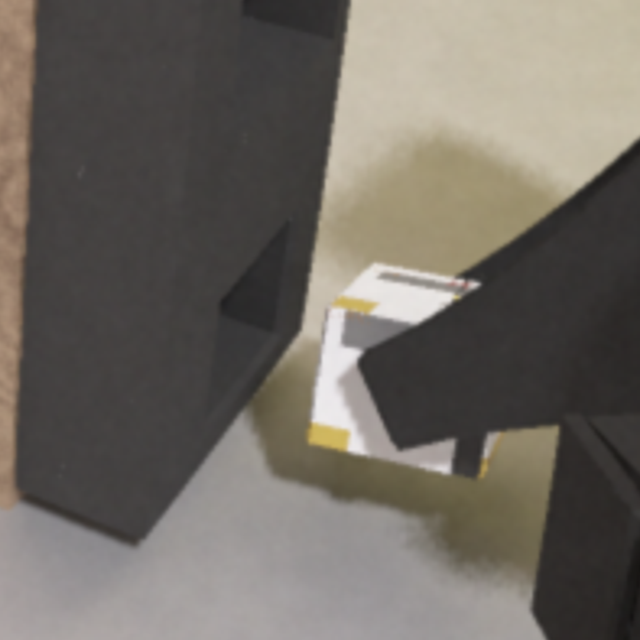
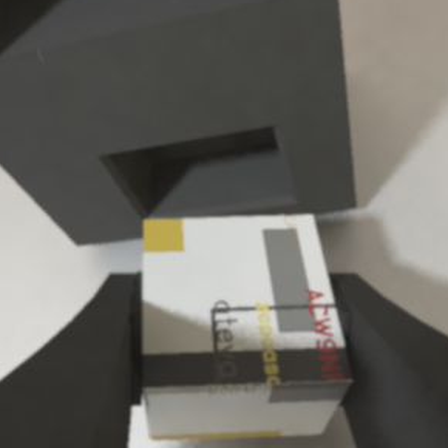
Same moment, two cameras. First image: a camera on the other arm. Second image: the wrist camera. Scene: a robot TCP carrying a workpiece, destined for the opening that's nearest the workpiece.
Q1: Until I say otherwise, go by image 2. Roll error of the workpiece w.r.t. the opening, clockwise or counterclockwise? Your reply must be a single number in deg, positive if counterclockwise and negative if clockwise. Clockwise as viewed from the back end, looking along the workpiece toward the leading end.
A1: -16
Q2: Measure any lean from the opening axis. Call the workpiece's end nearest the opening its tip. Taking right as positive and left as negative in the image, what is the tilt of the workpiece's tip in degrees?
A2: -2°
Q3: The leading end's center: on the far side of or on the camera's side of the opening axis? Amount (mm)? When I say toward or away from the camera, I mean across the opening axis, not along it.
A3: Far side, 1.5 mm
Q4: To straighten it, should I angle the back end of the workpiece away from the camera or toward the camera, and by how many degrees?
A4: Away from the camera, 6 degrees
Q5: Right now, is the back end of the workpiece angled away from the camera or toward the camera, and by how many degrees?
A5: Toward the camera, 6 degrees
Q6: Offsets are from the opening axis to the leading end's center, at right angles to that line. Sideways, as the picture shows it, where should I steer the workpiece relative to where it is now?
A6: Further left
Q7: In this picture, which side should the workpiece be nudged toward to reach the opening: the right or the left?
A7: It should be nudged toward the left.
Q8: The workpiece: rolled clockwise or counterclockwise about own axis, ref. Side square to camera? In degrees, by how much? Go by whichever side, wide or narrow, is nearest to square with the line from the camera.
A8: Clockwise, 7 deg
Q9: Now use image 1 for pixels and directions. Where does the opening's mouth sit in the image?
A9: (253, 320)
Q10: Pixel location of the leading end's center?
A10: (339, 348)
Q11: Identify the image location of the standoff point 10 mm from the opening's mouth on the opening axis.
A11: (309, 339)
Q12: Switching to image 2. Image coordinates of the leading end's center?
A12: (224, 249)
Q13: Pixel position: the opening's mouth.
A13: (203, 181)
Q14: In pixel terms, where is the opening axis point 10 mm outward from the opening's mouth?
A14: (205, 225)
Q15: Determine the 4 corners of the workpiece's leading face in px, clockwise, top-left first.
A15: (147, 219), (307, 214), (290, 276), (151, 281)
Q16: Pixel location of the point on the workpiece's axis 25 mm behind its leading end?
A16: (238, 387)
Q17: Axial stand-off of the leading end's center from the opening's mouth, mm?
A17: 14.6 mm
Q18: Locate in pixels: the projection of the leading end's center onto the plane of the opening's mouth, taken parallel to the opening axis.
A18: (220, 184)
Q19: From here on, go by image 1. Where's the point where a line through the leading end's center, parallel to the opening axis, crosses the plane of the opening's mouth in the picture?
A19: (258, 322)
